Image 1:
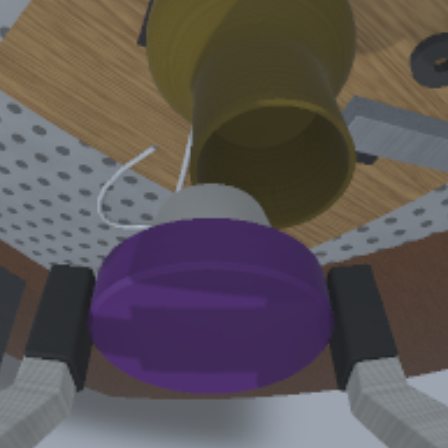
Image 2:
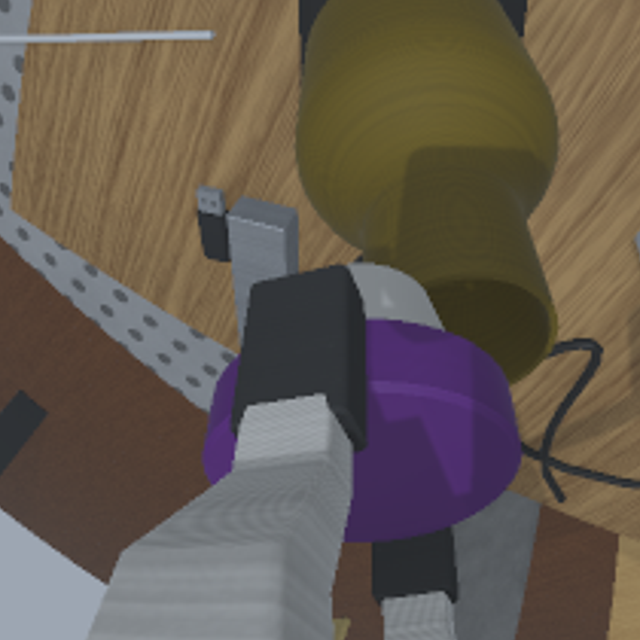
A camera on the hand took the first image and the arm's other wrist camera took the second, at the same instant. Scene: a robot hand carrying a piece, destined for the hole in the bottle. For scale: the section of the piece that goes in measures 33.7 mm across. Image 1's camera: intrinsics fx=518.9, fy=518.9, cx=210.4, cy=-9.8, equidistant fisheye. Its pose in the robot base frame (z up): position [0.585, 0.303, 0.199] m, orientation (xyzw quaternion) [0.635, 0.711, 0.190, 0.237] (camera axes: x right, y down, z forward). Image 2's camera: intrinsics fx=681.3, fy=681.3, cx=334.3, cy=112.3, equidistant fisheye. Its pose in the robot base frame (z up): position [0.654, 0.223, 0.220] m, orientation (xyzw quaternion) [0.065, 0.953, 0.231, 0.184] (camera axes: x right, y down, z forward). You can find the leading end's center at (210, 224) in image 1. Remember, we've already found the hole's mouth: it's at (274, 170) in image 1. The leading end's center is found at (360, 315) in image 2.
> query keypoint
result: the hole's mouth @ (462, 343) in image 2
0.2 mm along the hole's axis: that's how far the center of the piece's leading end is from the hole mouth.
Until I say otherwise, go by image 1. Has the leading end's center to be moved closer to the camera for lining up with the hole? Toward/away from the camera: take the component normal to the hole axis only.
yes
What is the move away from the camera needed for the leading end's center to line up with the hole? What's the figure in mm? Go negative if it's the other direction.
-15
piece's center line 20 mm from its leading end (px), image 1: (210, 287)
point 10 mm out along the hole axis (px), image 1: (278, 199)
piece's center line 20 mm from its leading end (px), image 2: (361, 404)
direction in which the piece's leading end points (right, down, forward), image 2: [0.02, -0.49, 0.87]
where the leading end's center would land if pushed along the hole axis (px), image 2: (360, 315)
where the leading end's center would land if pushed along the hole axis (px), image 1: (210, 223)
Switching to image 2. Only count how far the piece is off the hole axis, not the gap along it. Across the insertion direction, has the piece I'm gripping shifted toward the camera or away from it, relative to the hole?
It has shifted toward the camera.
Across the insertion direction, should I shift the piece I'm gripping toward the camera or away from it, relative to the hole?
I should shift it away from the camera.
